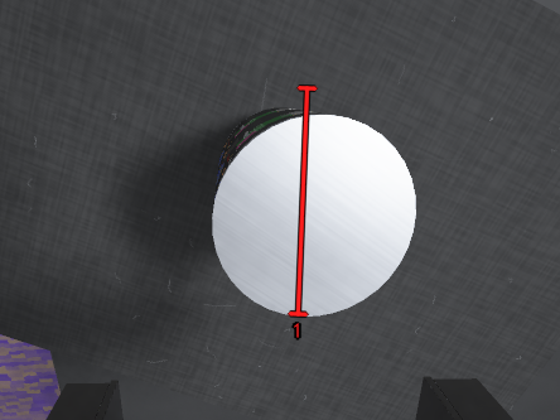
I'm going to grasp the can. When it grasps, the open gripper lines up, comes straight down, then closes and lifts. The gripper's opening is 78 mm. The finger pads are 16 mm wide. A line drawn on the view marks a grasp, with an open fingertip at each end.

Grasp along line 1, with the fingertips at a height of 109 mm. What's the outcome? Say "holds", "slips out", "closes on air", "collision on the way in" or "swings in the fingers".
holds
